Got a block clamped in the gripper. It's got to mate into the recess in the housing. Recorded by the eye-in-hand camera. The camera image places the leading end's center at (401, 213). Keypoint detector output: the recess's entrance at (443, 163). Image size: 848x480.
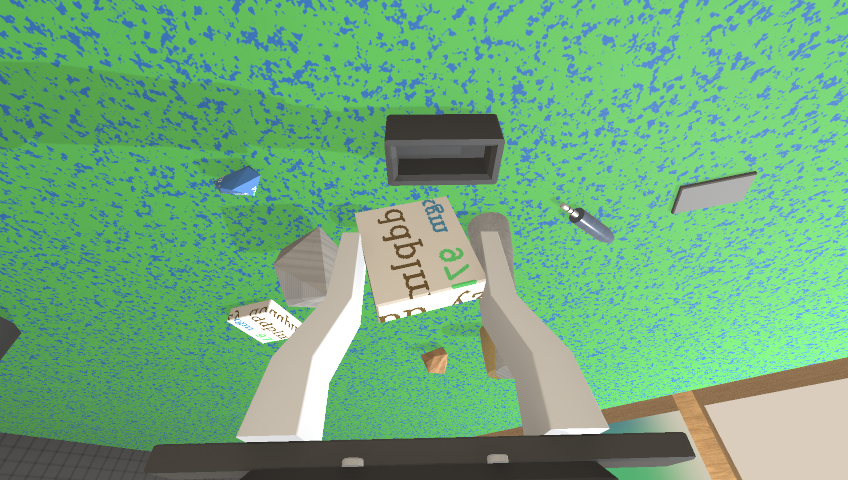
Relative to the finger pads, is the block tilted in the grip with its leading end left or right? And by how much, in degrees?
left, 15 degrees

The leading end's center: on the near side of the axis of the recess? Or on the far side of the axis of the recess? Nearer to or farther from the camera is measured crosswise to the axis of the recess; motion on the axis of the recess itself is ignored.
far side

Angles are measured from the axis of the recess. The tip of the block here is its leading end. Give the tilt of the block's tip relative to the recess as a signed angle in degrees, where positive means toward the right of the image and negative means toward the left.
-15°

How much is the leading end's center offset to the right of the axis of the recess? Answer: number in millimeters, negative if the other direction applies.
-18.7

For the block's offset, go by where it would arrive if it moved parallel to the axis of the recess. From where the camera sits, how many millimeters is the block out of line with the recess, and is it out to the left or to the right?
18.7 mm, to the left
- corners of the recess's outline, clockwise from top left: (395, 149), (492, 148), (487, 176), (397, 177)
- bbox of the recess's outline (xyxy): [395, 148, 492, 177]
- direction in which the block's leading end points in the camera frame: [-0.28, -0.72, 0.64]
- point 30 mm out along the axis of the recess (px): (448, 210)
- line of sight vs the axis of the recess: 37 degrees
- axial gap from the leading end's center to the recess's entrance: 23.8 mm
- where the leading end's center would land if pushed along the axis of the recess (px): (402, 177)
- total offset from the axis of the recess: 19.9 mm
